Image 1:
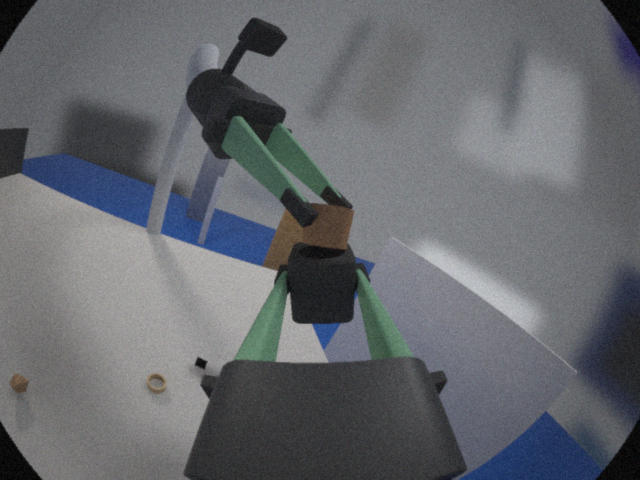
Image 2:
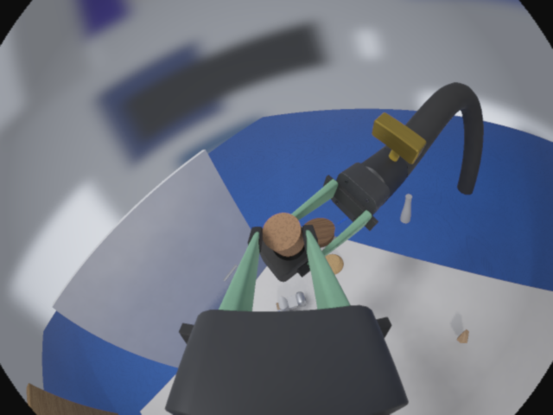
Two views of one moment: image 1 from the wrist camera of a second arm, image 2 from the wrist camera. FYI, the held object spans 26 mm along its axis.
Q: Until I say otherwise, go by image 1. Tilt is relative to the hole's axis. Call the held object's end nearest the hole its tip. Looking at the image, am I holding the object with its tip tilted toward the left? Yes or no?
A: Yes

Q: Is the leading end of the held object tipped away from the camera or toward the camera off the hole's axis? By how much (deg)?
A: 13° toward

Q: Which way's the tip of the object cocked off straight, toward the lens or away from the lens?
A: Toward
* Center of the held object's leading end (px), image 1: x=324, y=245
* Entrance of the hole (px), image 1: x=322, y=250
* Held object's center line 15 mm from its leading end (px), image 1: x=327, y=223
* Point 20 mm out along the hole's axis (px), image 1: x=321, y=222
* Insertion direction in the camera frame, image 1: [0.02, 0.97, 0.25]
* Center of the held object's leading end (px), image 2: x=288, y=240
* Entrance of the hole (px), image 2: x=288, y=244
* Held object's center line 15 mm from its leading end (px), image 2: x=284, y=235
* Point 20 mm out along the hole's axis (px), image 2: x=289, y=237
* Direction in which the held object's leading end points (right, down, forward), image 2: [0.32, 0.47, 0.82]
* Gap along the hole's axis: 4 mm
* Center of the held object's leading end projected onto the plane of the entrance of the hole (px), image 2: x=288, y=242
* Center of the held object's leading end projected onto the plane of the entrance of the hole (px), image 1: x=324, y=251
